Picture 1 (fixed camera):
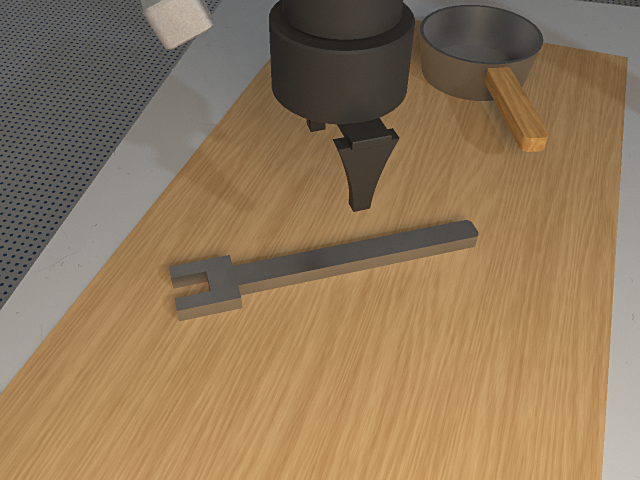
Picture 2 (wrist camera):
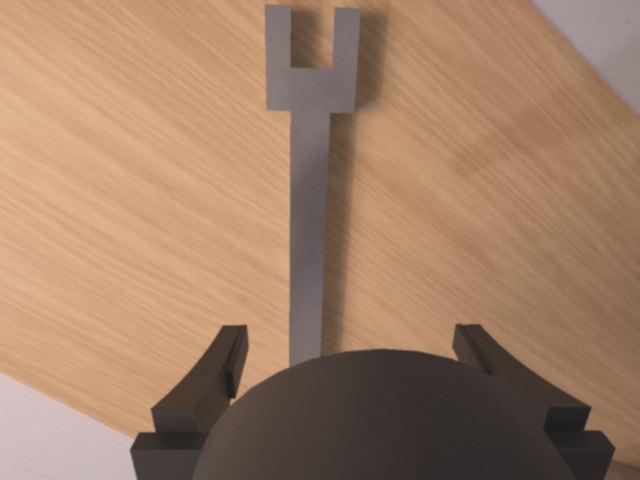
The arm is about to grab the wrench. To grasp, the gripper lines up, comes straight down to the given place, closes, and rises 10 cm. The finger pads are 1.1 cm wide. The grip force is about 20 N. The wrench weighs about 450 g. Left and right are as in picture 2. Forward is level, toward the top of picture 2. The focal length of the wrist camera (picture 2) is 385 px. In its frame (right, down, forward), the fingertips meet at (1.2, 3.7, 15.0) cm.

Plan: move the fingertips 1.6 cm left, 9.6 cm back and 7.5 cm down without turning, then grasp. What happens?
It swings in the fingers, since they grip too far from its center of mass.

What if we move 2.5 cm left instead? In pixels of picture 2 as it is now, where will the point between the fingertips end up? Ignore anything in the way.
(287, 335)

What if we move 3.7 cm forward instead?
(354, 249)

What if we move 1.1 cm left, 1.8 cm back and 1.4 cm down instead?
(321, 350)

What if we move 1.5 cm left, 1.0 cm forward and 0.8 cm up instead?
(311, 326)

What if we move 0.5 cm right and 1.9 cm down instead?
(359, 309)

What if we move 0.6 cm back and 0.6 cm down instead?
(349, 338)

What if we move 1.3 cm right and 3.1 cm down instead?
(373, 295)

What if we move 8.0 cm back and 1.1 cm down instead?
(344, 458)
